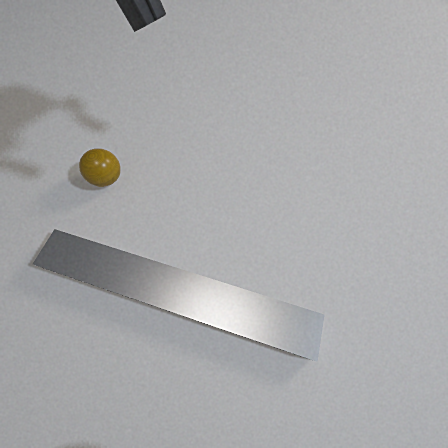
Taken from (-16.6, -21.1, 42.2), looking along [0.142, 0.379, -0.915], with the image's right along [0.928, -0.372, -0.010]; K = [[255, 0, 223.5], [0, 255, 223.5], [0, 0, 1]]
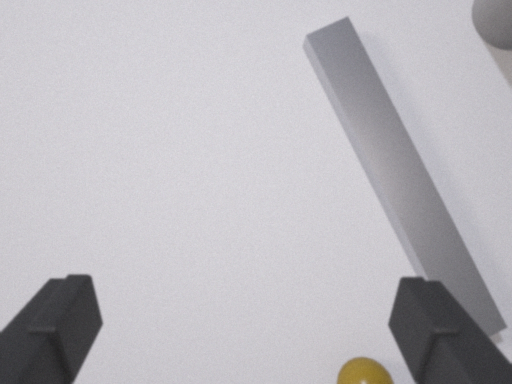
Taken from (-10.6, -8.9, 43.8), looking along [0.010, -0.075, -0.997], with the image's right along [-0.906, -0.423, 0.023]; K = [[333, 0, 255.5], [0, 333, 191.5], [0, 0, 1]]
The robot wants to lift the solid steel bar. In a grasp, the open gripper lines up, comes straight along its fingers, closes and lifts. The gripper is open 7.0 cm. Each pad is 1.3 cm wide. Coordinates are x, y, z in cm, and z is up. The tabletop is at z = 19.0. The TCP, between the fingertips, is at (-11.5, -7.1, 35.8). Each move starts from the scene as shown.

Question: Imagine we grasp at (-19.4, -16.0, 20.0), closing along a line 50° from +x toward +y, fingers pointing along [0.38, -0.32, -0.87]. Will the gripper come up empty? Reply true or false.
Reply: false

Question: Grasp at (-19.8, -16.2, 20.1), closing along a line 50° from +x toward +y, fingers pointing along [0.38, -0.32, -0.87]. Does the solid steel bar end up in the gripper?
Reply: Yes.

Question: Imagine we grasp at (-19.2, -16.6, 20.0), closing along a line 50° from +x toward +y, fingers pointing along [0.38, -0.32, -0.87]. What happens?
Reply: It's held firmly, and lifts cleanly.

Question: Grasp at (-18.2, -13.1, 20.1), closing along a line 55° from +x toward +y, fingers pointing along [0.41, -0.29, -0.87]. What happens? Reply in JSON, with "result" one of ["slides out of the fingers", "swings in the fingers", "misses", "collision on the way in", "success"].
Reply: {"result": "collision on the way in"}

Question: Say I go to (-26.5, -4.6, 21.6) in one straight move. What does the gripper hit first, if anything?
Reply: The ball

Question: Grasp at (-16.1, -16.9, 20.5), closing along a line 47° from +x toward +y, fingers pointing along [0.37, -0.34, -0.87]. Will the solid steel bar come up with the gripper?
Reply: No

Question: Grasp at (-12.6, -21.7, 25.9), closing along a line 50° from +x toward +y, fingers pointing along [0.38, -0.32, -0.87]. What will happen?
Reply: The fingers miss it, and close on air.

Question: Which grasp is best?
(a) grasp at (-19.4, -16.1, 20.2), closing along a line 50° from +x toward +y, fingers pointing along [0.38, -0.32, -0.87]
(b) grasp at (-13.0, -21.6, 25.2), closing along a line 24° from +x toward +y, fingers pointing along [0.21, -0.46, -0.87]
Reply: (a)

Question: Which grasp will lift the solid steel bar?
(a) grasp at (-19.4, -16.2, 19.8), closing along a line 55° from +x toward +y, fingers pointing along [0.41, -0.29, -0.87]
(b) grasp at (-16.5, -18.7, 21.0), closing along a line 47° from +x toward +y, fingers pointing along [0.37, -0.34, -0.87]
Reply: (a)
